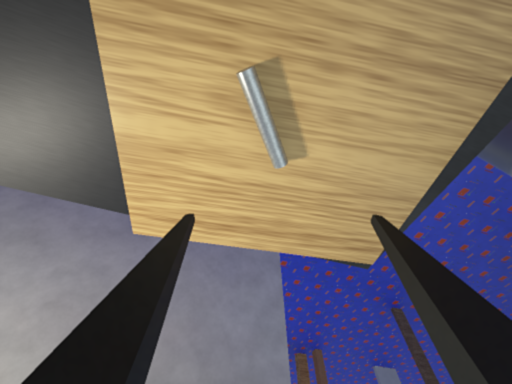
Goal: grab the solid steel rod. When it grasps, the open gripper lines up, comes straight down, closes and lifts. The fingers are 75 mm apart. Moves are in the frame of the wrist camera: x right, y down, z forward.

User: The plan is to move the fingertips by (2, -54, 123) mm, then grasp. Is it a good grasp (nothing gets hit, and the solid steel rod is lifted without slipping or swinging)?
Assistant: No.

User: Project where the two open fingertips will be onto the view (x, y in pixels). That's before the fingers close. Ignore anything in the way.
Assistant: (231, 146) and (309, 146)

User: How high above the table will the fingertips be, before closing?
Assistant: 13 mm

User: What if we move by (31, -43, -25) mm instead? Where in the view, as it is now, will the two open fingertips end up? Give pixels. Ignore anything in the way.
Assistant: (270, 89) and (509, 89)

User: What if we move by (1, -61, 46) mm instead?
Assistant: (216, 110) and (336, 110)

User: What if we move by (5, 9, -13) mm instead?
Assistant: (197, 244) and (402, 246)
